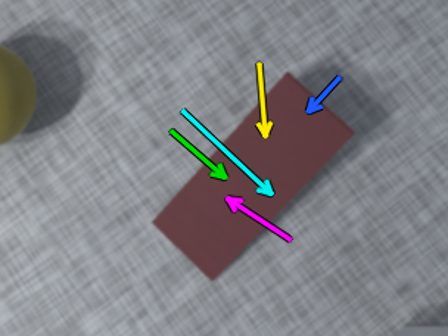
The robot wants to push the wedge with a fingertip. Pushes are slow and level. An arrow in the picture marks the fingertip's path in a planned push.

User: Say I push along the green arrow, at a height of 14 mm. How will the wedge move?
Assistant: It slides, and turns counterclockwise by about 20° (seen from above).
